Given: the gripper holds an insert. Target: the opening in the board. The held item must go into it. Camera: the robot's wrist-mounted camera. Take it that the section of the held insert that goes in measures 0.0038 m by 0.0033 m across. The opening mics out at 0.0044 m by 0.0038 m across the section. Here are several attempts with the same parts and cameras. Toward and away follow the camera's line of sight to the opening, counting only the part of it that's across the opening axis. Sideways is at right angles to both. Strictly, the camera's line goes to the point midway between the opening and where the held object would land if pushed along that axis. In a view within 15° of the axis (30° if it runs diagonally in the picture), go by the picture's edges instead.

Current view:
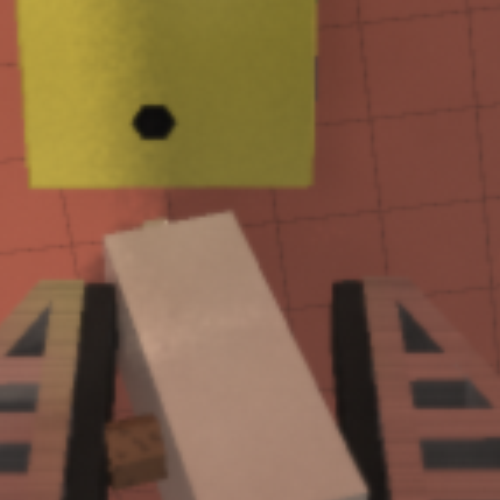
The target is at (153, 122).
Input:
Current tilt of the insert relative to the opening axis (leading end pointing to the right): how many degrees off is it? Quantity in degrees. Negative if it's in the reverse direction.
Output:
-16
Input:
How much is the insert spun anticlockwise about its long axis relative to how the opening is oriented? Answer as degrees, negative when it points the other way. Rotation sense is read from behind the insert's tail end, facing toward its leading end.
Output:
0
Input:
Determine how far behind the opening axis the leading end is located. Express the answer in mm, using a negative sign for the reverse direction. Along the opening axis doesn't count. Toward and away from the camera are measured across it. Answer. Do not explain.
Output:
3.5
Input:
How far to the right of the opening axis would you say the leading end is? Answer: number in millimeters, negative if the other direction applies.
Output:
0.6

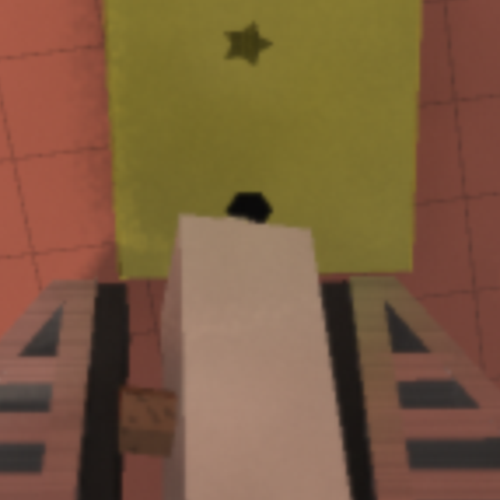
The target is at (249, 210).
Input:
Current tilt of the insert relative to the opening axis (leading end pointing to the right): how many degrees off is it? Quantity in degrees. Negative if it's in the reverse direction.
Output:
-1
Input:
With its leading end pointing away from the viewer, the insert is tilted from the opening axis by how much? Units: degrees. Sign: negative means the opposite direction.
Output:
0
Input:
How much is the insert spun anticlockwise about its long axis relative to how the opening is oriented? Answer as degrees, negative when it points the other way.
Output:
-11
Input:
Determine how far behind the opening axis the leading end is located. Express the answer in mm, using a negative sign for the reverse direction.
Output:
-1.0
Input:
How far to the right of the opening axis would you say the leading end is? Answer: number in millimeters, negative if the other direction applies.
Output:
-1.6

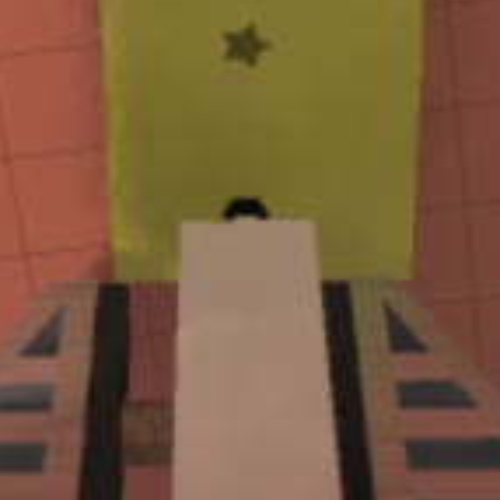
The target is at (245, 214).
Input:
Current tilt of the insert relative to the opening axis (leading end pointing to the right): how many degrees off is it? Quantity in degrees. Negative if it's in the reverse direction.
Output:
0
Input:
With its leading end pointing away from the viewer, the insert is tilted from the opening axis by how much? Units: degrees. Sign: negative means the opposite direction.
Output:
0
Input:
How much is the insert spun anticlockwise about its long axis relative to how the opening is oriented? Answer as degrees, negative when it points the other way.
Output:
0
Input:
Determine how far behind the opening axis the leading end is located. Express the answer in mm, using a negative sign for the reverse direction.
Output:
0.0
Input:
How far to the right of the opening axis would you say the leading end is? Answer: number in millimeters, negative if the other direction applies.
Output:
0.0

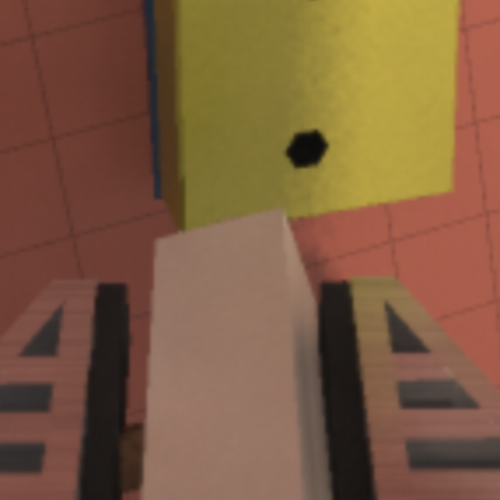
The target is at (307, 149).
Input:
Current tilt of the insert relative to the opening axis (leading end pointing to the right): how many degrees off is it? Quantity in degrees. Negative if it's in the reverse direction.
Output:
15
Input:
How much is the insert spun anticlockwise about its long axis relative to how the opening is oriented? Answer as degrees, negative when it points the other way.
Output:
16
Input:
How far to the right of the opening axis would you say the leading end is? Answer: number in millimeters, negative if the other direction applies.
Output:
-9.3

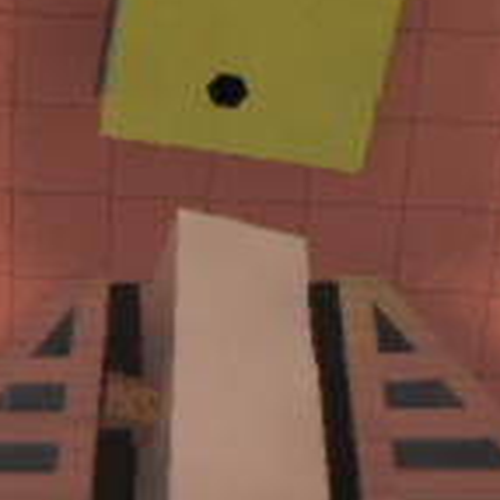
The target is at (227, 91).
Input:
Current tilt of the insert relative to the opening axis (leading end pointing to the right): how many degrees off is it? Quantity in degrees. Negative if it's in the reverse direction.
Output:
0
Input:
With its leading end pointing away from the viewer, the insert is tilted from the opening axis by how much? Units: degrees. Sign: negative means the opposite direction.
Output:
0
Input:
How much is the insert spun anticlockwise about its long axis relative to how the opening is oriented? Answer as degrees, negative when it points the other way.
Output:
-7
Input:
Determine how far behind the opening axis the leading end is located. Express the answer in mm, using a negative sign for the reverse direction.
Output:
1.6
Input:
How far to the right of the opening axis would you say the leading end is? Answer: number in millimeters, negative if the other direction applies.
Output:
-0.5

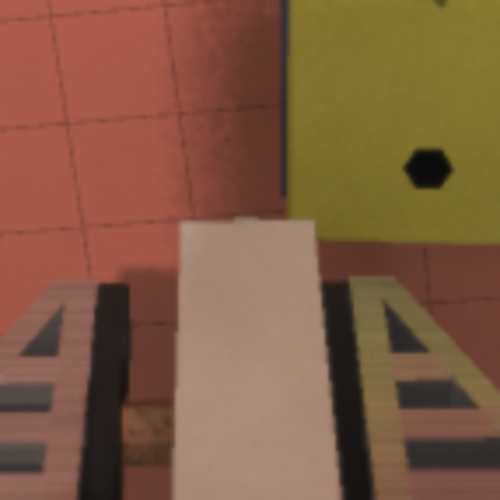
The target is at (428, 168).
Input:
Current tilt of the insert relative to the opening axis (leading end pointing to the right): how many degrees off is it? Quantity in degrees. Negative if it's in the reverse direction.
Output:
-3
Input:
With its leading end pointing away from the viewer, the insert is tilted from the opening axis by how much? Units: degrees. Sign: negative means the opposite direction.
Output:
-5
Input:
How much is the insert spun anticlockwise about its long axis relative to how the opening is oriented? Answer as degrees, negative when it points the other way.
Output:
0
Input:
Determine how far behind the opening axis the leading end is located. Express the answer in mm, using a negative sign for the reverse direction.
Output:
5.5
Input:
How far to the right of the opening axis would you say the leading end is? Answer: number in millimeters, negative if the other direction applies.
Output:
-15.9

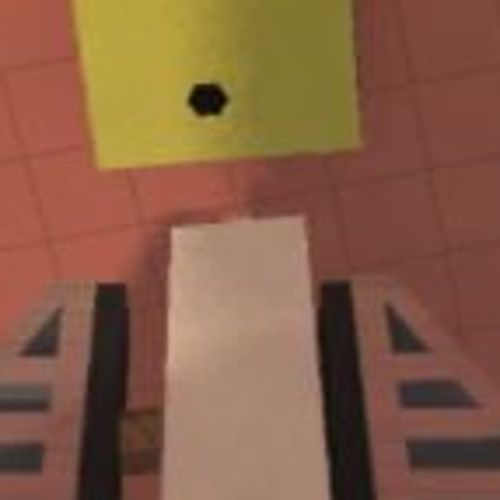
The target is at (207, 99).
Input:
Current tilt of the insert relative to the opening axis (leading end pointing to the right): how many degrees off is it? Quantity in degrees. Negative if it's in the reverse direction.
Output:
0
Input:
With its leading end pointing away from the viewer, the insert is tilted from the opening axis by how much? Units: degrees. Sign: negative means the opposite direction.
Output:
0
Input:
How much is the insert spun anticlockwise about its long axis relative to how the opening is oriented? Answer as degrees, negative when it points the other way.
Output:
1
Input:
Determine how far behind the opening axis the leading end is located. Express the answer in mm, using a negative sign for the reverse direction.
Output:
0.2
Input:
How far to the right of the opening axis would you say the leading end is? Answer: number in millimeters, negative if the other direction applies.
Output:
3.1

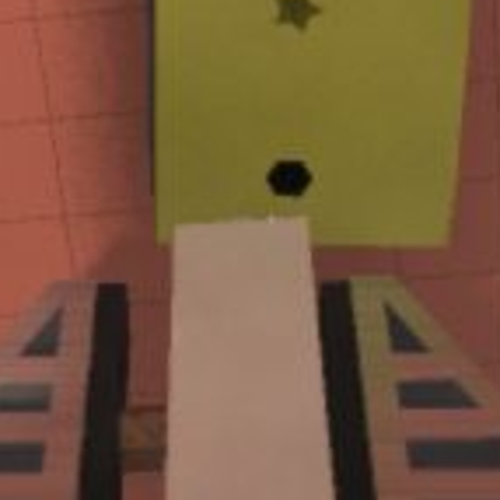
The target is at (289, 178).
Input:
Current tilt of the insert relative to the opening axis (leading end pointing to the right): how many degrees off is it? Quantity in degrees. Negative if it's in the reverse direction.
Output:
0
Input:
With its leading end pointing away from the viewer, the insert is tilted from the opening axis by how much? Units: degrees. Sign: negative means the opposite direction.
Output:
0
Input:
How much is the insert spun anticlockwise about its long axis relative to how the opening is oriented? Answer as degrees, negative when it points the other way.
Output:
5
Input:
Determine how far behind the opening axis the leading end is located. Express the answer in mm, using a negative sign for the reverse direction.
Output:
1.9
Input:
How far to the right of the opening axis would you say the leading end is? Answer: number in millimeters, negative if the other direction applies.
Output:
-4.3
